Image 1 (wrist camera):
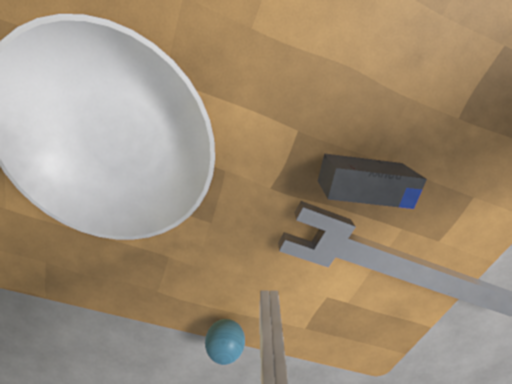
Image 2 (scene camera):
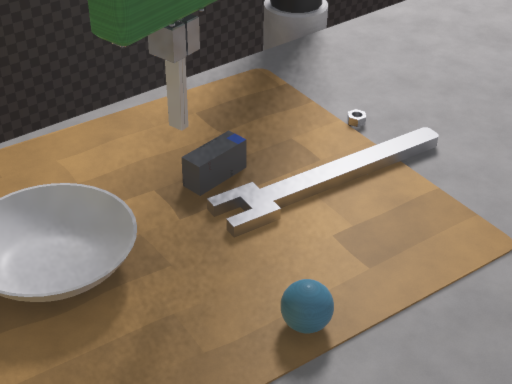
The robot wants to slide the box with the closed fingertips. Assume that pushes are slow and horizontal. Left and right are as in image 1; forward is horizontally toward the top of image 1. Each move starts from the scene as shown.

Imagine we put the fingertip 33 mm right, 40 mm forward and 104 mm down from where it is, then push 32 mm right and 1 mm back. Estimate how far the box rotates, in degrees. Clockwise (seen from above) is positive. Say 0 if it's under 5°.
6

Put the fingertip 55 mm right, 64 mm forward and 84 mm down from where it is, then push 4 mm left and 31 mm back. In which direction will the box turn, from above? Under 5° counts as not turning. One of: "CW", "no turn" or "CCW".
CCW

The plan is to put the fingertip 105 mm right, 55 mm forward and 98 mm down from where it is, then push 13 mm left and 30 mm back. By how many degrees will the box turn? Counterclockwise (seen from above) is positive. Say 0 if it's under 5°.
-26

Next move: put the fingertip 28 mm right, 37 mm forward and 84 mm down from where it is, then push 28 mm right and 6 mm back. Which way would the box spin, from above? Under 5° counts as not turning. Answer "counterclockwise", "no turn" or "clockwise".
no turn

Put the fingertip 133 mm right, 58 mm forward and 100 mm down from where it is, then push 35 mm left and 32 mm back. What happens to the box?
It slides, and turns clockwise by about 25° (seen from above).

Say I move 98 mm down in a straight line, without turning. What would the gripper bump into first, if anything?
Nothing

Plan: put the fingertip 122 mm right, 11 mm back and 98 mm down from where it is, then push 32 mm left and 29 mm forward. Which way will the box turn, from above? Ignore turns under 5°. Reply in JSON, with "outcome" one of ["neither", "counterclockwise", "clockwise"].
{"outcome": "counterclockwise"}

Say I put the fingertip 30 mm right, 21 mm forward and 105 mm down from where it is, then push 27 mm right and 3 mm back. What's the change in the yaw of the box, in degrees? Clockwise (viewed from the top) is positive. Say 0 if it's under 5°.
-7

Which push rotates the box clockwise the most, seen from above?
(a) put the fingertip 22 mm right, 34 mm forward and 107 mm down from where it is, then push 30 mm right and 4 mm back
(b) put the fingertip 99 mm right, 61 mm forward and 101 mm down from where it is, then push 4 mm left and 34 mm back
(b)

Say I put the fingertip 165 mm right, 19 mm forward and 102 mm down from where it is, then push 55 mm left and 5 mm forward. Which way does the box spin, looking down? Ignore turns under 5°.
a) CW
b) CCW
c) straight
c
